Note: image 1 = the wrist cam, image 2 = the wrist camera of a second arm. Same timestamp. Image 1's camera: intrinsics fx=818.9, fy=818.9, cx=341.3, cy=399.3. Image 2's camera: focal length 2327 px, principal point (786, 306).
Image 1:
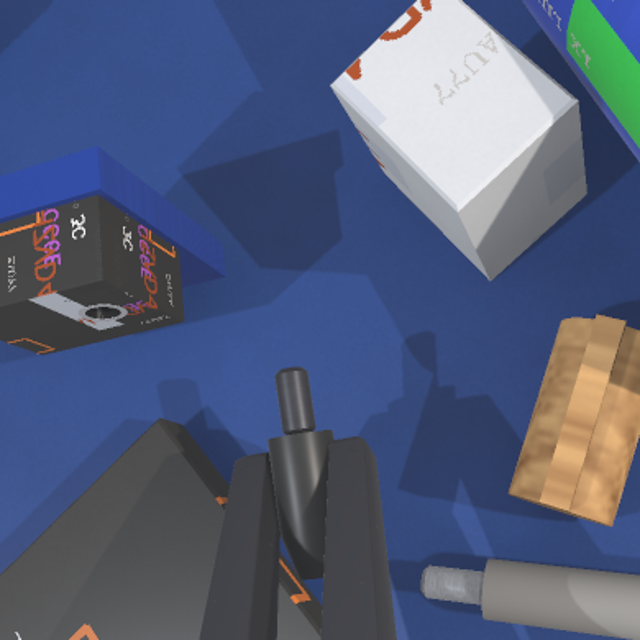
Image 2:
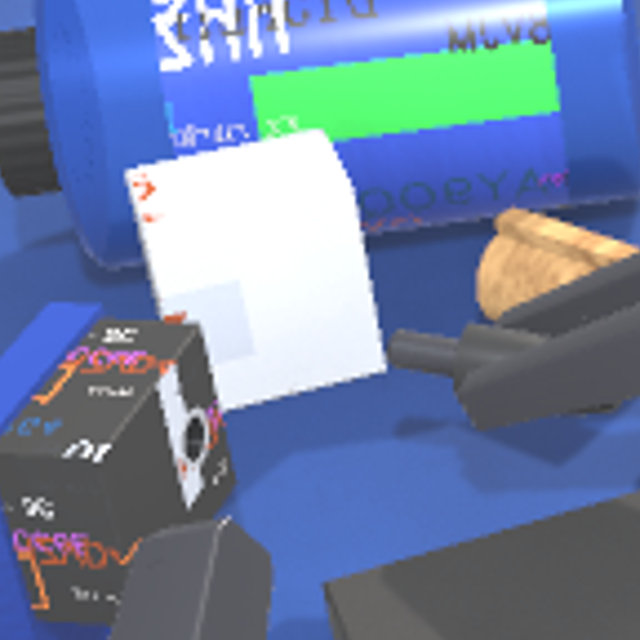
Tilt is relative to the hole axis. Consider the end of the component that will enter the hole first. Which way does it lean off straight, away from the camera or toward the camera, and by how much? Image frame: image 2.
Toward the camera, 4°
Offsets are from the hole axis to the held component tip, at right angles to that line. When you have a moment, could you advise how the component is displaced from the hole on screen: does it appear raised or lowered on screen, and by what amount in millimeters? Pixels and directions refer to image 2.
Raised, 13.9 mm
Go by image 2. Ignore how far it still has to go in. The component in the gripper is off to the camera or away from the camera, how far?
Away from the camera, 28.8 mm.
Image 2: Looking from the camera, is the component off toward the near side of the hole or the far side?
Far side
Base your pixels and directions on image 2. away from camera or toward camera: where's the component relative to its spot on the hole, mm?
away from camera, 28.8 mm
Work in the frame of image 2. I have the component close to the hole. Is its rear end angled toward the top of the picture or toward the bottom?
Bottom
